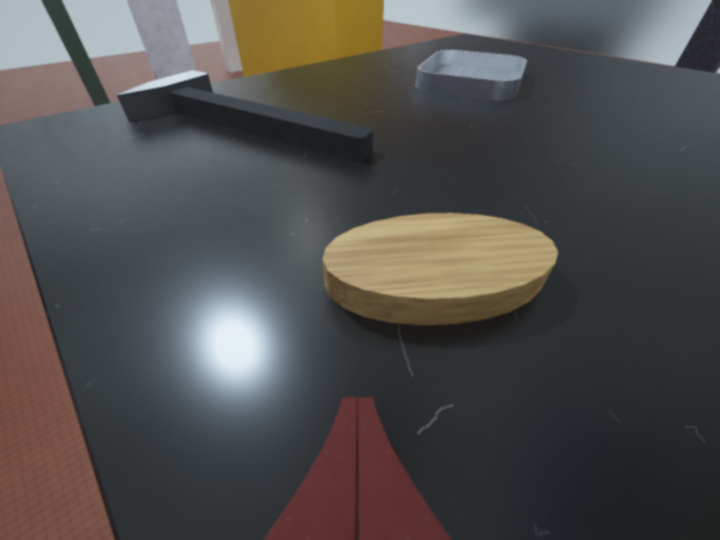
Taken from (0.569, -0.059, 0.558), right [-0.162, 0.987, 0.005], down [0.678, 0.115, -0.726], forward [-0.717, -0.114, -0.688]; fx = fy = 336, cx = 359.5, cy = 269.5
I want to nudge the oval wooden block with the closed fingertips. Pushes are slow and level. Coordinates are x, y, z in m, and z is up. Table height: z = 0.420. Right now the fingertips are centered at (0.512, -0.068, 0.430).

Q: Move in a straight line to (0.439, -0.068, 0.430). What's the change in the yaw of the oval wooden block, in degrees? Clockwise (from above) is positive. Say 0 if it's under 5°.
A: 14

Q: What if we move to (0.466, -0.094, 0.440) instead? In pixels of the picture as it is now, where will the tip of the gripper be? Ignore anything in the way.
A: (319, 295)

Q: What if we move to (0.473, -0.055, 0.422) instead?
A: (398, 341)
